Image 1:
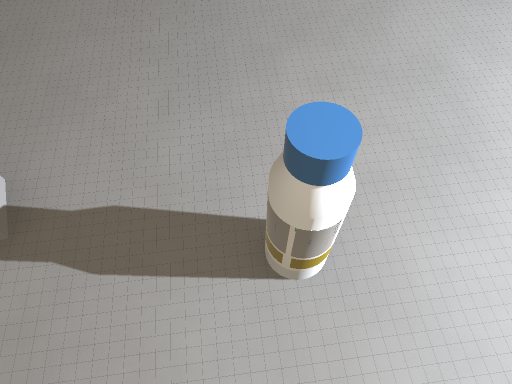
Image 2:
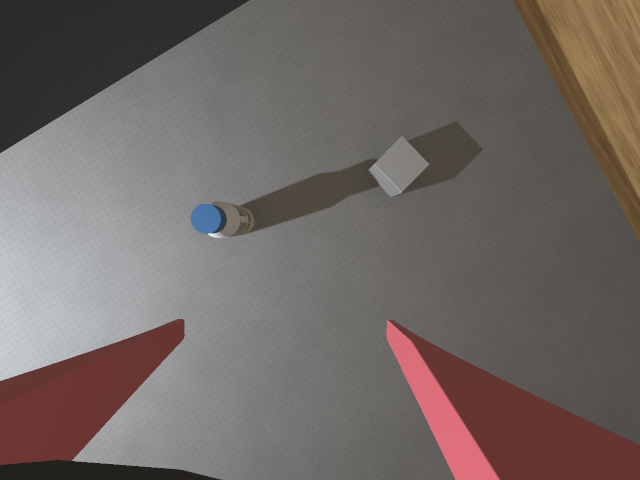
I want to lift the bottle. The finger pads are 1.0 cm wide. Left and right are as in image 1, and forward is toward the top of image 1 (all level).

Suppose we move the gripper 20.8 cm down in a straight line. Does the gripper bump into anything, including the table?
No.
